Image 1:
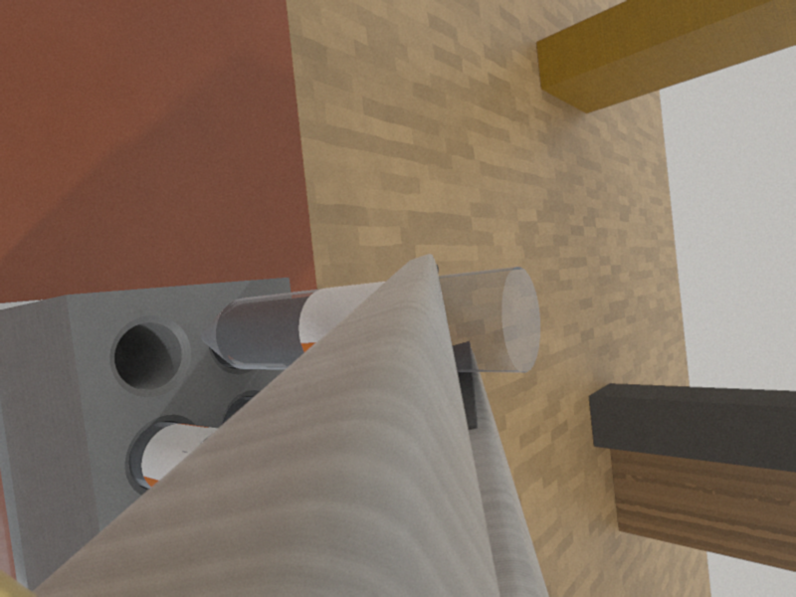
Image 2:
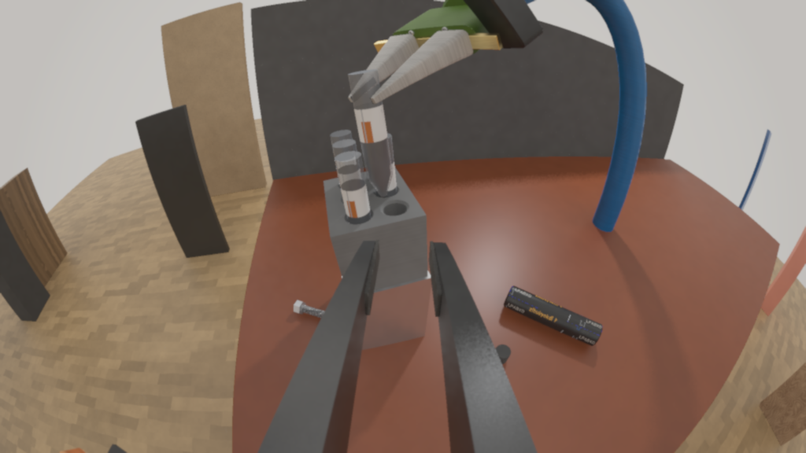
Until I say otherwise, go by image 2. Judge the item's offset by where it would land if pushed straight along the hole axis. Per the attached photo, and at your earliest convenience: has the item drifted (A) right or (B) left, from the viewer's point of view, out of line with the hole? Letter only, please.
B

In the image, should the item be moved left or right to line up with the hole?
Right

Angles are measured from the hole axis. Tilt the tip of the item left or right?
Left

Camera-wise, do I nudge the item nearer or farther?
farther
